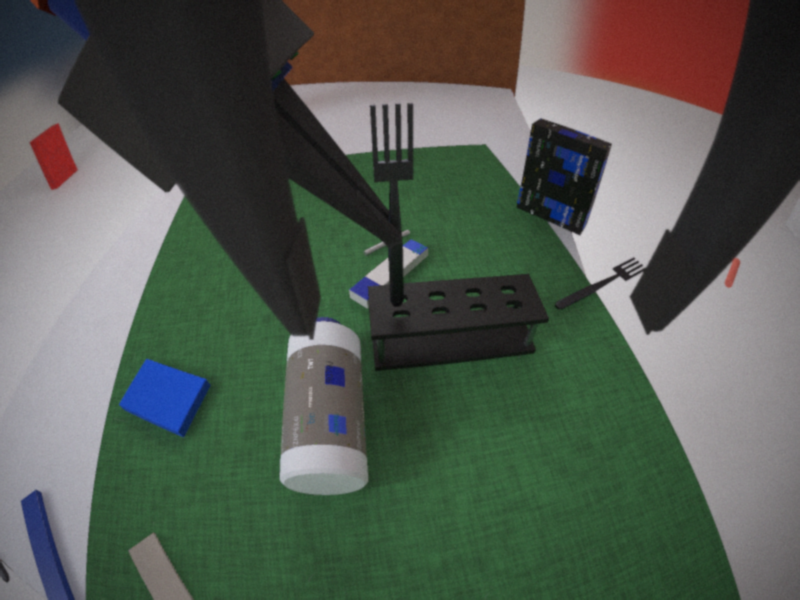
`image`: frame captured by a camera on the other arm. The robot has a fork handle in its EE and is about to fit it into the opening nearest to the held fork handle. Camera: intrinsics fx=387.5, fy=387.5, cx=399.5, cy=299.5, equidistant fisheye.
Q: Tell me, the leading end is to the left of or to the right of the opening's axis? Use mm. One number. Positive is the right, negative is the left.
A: -2.6
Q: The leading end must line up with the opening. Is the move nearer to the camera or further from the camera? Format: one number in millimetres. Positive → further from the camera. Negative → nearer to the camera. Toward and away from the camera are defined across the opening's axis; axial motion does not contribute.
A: -2.9
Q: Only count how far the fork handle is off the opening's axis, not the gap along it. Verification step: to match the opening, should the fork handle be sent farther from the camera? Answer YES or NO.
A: NO
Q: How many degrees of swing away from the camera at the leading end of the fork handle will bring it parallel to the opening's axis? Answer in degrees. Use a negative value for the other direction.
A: 1
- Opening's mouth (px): (401, 314)
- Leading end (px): (397, 305)
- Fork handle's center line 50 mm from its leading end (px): (395, 240)
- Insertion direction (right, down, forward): [0.01, 0.68, 0.74]
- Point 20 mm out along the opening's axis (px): (401, 292)
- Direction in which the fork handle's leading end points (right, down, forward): [0.01, 0.69, 0.72]
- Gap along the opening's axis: 5.8 mm
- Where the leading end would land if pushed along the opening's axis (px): (397, 311)
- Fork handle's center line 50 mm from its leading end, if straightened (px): (395, 241)
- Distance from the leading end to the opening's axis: 3.8 mm
